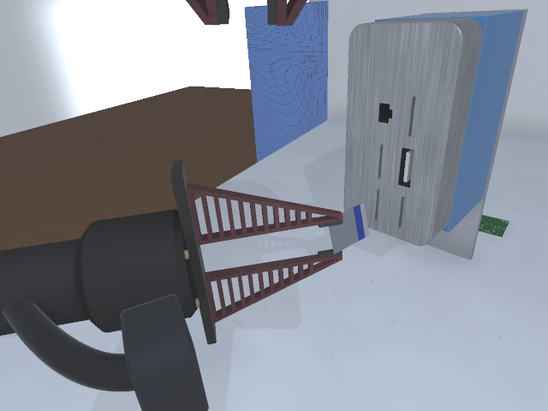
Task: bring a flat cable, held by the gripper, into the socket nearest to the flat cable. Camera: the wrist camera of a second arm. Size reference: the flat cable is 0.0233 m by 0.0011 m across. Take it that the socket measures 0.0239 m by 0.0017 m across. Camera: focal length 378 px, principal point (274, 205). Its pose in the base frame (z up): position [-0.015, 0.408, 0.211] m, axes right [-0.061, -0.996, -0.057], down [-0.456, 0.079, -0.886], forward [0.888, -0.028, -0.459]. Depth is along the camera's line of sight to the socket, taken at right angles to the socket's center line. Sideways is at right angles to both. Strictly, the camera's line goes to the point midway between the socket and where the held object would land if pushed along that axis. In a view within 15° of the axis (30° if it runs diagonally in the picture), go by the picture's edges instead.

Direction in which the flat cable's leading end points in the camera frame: [0.80, -0.33, 0.51]
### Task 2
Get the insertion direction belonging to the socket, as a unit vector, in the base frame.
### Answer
[0.67, -0.74, 0.00]
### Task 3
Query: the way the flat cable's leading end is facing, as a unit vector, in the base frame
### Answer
[0.55, -0.83, 0.02]
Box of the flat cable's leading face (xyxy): [362, 202, 369, 235]
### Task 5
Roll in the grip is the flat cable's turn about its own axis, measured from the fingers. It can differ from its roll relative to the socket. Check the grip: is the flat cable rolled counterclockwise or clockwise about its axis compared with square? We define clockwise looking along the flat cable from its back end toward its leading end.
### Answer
Counterclockwise
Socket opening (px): (376, 205)
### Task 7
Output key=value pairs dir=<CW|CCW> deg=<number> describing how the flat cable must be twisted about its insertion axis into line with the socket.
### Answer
dir=CW deg=14
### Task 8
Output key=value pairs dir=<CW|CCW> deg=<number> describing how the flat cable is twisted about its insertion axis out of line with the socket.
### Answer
dir=CCW deg=14
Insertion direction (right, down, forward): [0.70, -0.36, 0.62]
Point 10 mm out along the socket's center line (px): (369, 210)
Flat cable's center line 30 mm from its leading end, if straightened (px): (339, 238)
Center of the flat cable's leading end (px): (366, 219)
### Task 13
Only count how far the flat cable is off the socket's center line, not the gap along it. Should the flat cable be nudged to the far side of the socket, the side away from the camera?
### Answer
Yes
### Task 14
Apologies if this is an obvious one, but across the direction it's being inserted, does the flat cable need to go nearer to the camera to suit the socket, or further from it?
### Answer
further
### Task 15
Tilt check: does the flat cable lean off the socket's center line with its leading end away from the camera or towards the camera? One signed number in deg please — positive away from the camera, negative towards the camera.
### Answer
-7
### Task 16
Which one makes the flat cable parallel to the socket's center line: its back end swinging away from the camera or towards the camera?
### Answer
Towards
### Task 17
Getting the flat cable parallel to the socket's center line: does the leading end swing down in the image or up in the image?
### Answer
Up
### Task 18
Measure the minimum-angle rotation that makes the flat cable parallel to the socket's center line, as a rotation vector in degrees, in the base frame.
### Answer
[1, 1, 9]
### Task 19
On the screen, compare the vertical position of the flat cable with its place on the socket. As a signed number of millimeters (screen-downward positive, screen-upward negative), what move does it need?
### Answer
-3.6 mm
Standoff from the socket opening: 22.6 mm
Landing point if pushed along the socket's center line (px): (383, 206)
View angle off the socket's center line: 39°
